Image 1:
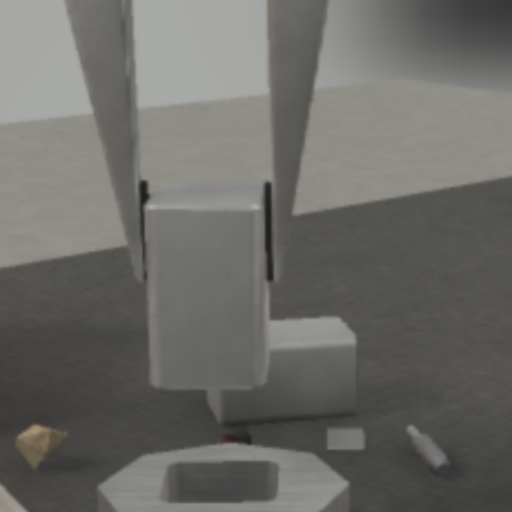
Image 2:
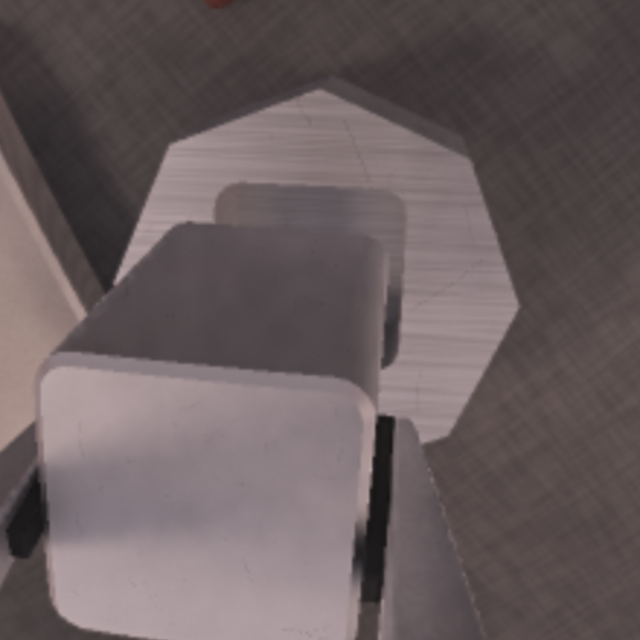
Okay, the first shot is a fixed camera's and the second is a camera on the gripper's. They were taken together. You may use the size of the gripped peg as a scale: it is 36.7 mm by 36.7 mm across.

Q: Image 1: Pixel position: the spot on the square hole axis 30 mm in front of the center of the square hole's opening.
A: (218,396)

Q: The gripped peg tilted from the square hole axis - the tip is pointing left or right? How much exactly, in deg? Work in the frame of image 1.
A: 0°

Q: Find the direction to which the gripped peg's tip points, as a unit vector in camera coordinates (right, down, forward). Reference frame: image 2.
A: [0.09, -0.26, 0.96]

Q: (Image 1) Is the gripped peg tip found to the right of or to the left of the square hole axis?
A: left

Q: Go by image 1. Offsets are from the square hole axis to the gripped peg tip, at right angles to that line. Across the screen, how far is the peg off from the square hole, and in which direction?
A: 2.0 mm to the left

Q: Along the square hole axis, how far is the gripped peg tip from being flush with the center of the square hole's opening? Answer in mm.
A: 37.4 mm

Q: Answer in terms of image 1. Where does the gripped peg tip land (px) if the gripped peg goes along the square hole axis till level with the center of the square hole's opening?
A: (214,479)

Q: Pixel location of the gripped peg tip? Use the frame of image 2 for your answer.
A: (271,334)

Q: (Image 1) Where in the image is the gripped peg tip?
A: (211,373)

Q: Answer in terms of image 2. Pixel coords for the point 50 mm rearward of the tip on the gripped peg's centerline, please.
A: (212,481)

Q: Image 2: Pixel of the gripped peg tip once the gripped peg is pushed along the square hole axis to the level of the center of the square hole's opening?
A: (297,269)

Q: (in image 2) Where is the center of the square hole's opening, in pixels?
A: (307,278)

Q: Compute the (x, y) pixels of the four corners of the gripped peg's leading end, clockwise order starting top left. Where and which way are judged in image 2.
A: (170,225), (383,241), (368,436), (169,417)

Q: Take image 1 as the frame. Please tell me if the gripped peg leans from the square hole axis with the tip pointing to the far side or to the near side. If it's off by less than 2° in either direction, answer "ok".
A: ok

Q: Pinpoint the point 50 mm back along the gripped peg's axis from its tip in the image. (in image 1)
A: (207,223)

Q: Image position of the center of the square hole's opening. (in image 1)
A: (220,481)

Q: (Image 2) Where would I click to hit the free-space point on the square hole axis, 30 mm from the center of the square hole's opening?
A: (289,330)

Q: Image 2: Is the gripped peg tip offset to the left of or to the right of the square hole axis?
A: left

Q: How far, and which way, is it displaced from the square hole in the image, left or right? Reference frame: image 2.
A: 2.6 mm left
